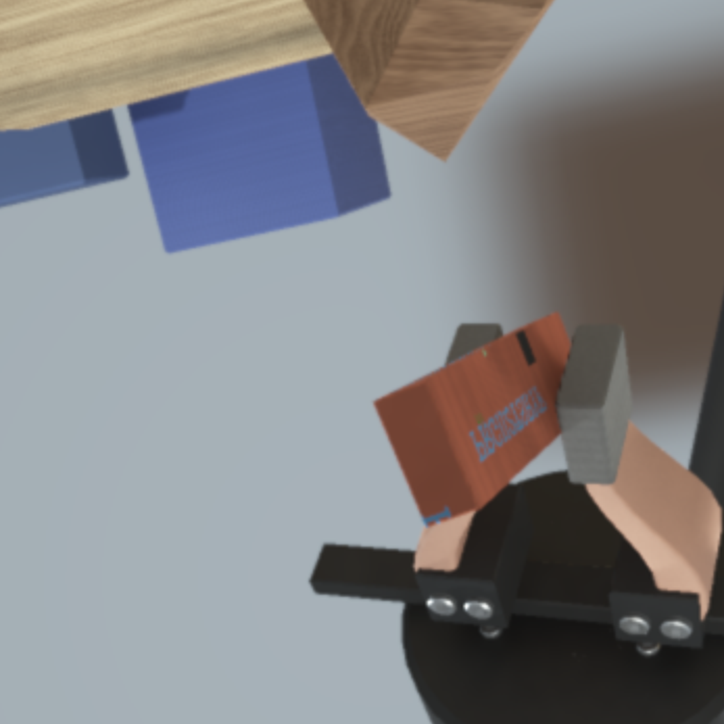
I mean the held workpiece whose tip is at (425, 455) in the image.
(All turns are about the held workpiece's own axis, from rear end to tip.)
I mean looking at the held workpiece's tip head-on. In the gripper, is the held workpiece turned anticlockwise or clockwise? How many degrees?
Anticlockwise, 23 degrees
